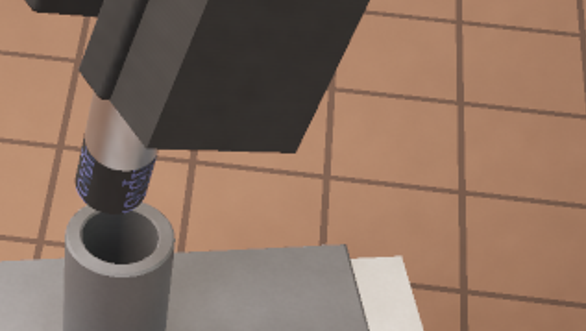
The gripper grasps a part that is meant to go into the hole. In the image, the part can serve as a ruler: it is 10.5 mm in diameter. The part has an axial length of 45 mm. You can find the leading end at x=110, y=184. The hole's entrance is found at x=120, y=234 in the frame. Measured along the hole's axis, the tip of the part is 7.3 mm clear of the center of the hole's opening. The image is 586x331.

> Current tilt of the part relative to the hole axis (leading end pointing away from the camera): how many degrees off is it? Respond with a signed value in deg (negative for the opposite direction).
+12
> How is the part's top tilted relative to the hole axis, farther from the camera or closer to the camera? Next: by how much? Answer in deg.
Closer, 12°
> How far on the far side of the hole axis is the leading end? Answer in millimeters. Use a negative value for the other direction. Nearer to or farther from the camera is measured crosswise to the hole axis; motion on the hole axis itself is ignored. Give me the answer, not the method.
+2.6
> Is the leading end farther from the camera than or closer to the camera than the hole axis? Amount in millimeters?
Farther, 2.6 mm
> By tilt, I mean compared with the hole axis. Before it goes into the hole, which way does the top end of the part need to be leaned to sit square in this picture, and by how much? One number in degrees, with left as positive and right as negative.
6°
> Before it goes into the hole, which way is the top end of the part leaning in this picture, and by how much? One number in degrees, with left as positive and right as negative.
-6°
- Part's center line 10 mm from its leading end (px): x=120, y=144
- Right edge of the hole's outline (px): x=158, y=237
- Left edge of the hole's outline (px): x=81, y=232
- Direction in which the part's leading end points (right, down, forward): [-0.12, 0.41, 0.90]
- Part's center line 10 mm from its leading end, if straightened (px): x=114, y=132
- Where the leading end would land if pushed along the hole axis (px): x=108, y=221
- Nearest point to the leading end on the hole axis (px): x=122, y=198
